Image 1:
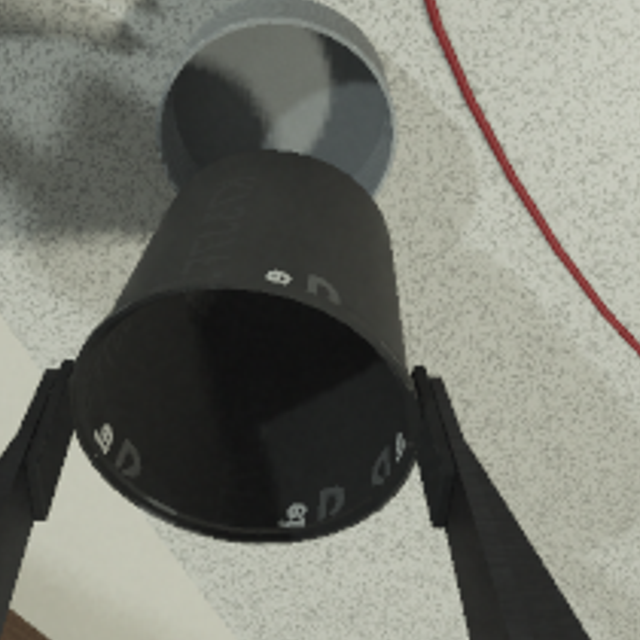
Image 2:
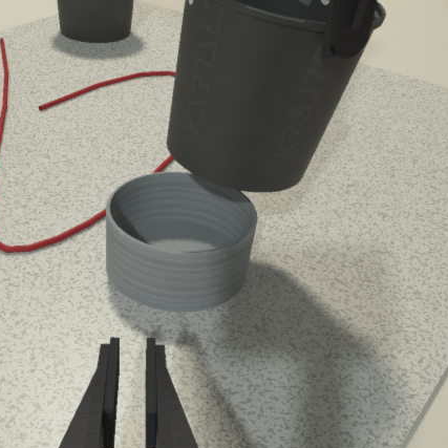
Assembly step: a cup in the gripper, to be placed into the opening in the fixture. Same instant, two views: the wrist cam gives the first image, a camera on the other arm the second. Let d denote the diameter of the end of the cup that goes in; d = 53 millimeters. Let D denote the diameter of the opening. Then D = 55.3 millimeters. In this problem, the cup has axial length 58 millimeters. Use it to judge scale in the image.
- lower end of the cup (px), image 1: [275, 253]
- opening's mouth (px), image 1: [276, 136]
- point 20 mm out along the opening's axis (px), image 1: [272, 168]
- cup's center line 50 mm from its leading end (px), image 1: [247, 400]
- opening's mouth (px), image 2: [181, 208]
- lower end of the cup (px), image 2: [235, 153]
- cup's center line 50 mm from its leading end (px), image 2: [276, 14]
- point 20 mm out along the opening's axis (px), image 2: [186, 161]
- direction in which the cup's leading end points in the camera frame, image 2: [-0.17, 0.73, 0.67]
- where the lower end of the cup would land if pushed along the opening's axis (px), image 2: [228, 196]
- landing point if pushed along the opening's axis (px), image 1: [278, 219]
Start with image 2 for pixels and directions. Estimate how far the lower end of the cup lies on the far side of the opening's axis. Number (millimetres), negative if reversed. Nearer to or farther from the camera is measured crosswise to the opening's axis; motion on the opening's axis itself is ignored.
13
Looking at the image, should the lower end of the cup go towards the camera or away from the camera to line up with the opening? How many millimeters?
towards, 13 mm
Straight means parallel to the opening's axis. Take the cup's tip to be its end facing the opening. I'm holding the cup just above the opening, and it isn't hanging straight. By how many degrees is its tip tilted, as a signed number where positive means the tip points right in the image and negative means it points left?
-7°
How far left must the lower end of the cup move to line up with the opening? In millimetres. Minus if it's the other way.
17
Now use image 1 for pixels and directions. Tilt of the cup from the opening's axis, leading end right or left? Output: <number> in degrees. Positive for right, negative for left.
3
